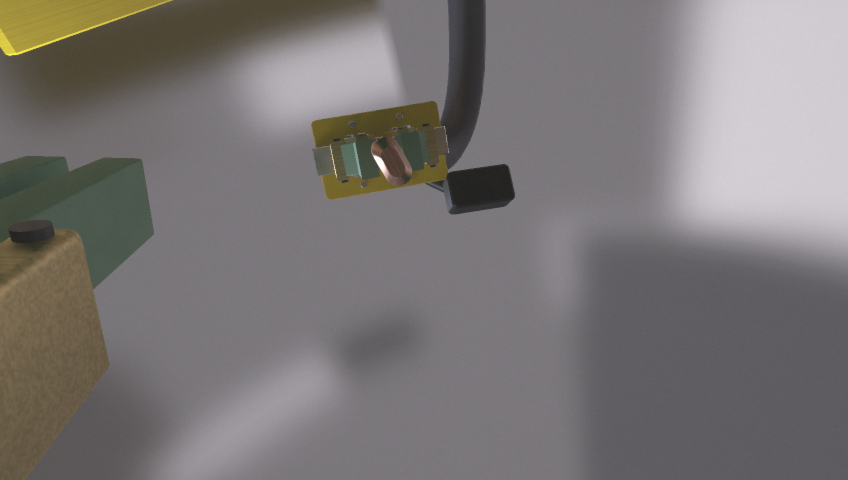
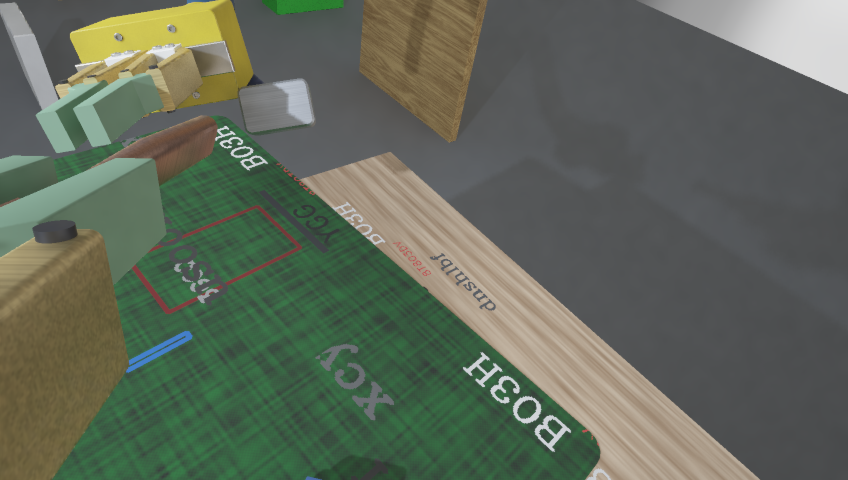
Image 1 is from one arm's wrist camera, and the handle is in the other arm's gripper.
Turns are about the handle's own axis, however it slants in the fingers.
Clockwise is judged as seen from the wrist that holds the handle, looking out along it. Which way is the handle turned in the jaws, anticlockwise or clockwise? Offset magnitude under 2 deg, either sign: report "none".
Clockwise
